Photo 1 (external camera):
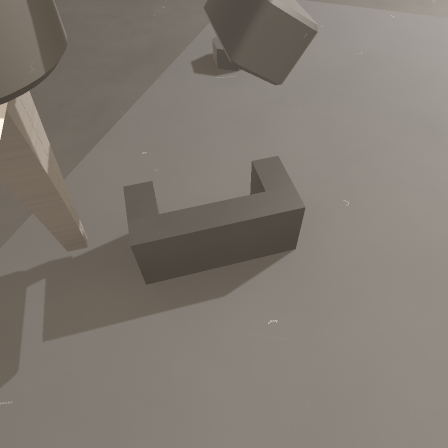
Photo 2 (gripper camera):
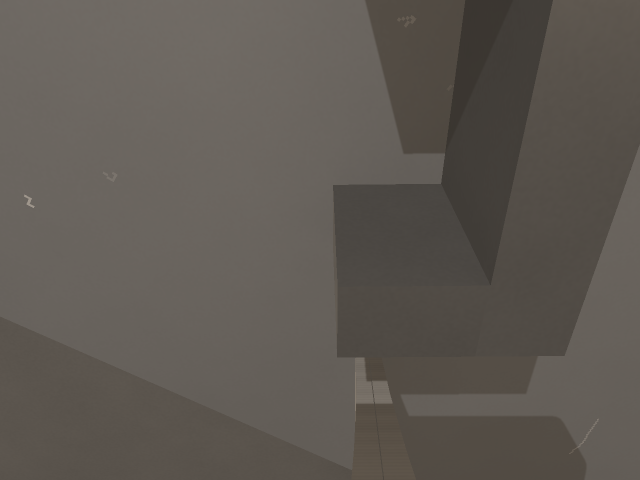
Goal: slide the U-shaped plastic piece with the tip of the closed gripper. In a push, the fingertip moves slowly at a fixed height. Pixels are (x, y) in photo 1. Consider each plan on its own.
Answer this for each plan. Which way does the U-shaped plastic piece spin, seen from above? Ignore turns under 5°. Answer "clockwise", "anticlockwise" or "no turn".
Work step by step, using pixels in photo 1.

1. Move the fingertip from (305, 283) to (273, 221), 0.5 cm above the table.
Center of mass: (215, 226)
Looking along the push, its line passes 3.3 cm right of the center of mass.
Pushing on the right turns it counterclockwise.
Answer: anticlockwise

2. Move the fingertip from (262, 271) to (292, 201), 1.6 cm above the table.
Center of mass: (215, 226)
Looking along the push, its line passes 3.1 cm right of the center of mass.
Pushing on the right turns it counterclockwise.
Answer: anticlockwise

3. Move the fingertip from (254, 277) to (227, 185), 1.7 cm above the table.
Center of mass: (215, 226)
Looking along the push, its line passes 1.2 cm right of the center of mass.
Pushing on the right turns it counterclockwise.
Answer: anticlockwise

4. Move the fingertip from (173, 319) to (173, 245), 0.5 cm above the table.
Center of mass: (215, 226)
Looking along the push, its line passes 2.3 cm left of the center of mass.
Pushing on the left turns it clockwise.
Answer: clockwise

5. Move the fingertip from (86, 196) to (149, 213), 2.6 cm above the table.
Center of mass: (215, 226)
Looking along the push, its line passes 0.9 cm right of the center of mass.
The fingertip meets that side 34° from head-on, so it slides along it, and the force ends up near the center of mass.
Answer: no turn
